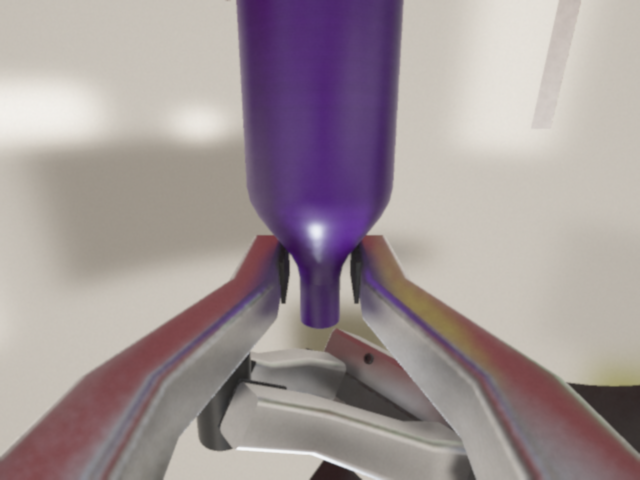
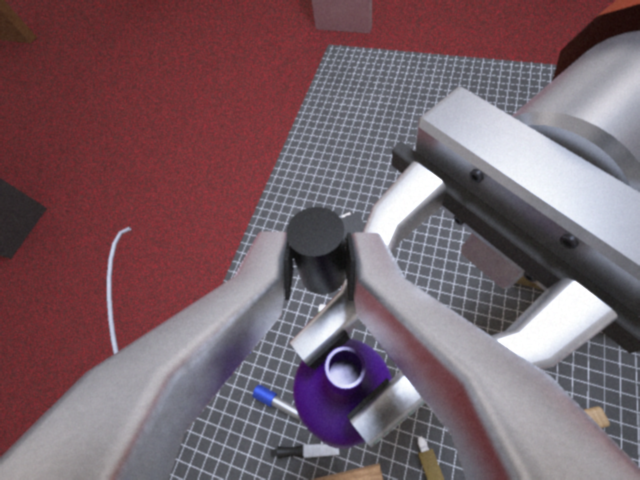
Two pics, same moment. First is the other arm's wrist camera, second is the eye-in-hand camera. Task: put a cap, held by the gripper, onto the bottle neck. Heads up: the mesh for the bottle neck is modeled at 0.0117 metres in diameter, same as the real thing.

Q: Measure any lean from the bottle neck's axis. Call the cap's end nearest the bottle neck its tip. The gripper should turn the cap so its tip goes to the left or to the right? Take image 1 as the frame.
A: So the tip goes to the left.
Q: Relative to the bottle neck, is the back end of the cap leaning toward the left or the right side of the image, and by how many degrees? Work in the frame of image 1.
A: Toward the left side, 2 degrees
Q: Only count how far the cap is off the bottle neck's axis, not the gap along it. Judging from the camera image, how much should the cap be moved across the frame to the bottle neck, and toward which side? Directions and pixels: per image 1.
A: 27.5 mm toward the right
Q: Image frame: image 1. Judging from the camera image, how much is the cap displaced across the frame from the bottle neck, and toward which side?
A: 27.5 mm toward the left
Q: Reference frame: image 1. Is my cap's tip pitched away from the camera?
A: No.
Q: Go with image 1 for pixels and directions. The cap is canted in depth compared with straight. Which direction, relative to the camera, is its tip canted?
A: Toward the camera
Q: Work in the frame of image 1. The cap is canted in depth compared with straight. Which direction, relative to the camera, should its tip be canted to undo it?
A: Away from the camera
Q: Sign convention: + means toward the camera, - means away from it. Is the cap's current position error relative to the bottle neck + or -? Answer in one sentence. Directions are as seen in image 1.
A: The error is +.
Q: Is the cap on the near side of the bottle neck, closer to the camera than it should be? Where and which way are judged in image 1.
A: Yes
